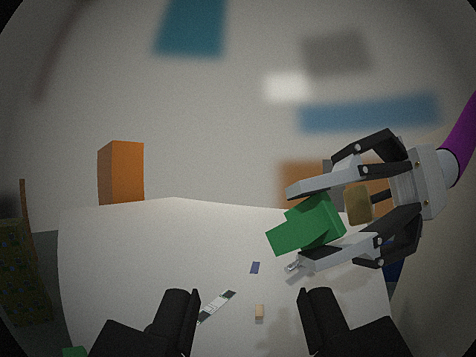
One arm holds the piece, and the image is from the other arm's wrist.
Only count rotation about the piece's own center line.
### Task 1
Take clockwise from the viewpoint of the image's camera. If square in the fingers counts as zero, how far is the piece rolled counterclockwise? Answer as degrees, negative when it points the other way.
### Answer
15.9
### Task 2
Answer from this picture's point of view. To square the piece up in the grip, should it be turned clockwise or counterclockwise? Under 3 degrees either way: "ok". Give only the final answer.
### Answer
Clockwise
